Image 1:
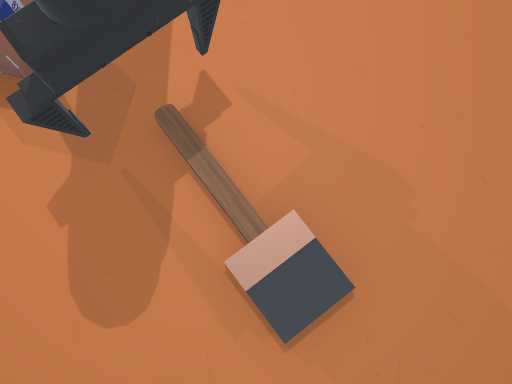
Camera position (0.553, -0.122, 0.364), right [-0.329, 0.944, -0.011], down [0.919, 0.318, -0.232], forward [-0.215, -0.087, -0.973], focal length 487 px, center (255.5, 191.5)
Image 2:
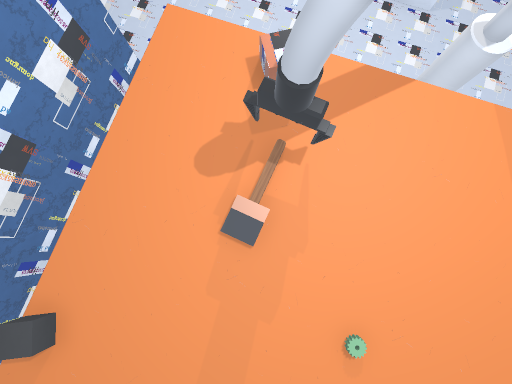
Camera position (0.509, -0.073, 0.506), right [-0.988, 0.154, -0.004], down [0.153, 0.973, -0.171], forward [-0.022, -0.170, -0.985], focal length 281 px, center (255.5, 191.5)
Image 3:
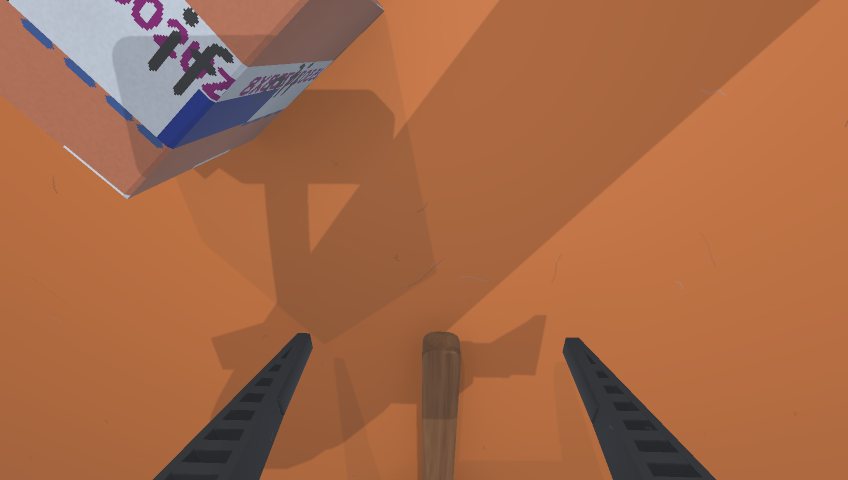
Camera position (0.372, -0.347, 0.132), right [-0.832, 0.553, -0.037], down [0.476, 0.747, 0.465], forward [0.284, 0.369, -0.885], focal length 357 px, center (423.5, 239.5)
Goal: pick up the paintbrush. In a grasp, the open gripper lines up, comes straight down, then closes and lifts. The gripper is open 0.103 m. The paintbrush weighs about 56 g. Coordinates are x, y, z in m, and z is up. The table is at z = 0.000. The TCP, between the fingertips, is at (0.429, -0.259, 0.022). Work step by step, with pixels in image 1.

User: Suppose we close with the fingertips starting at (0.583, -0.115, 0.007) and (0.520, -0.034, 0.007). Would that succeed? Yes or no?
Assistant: Open fingertips: (256, 353) and (393, 304)
Their height above the table: 0.007 m
Way in: clear.
The fingers overlap it by 0.005 m from their tips.
They only catch its edge, so the first finger pushes it aside.
Answer: No
